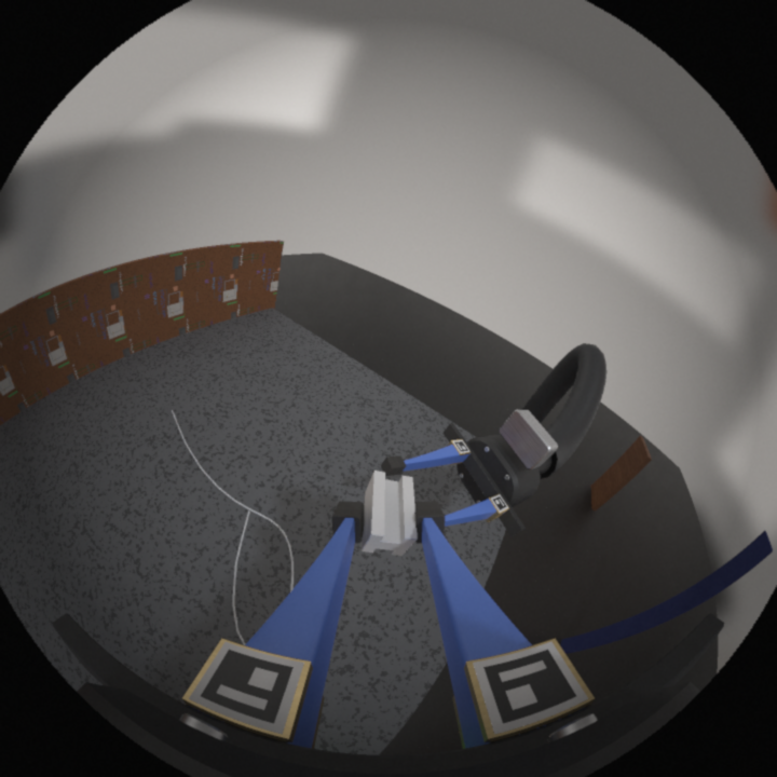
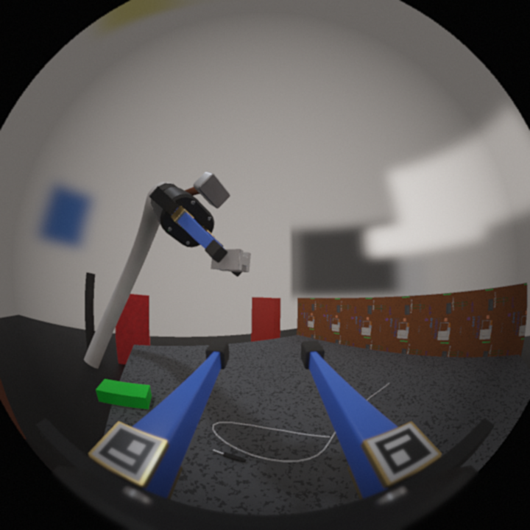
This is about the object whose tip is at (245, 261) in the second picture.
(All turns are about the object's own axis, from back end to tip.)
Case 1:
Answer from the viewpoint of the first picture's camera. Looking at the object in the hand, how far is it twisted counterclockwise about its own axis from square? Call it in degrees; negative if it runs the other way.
-16
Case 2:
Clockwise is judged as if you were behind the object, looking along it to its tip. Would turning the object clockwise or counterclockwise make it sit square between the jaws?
counterclockwise
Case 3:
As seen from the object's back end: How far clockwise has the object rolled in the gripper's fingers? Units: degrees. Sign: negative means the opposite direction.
16
